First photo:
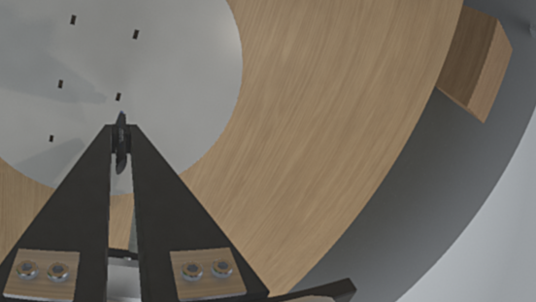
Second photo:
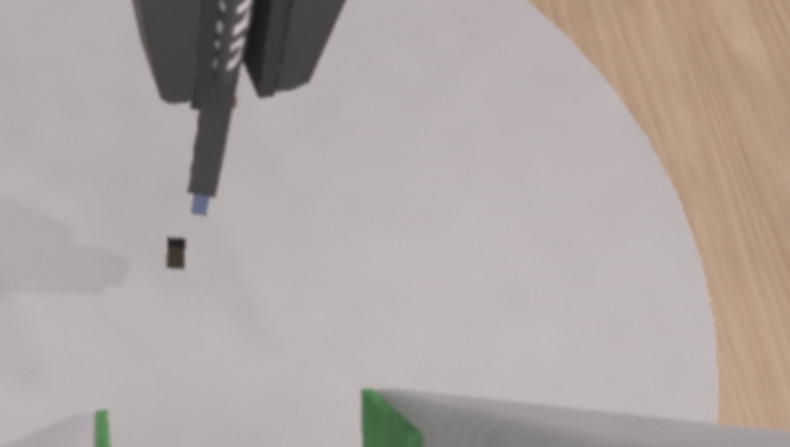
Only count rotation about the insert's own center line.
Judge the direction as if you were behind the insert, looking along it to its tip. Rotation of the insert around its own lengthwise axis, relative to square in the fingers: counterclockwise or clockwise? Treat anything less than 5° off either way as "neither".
clockwise

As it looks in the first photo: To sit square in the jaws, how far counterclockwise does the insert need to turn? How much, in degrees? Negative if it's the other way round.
22
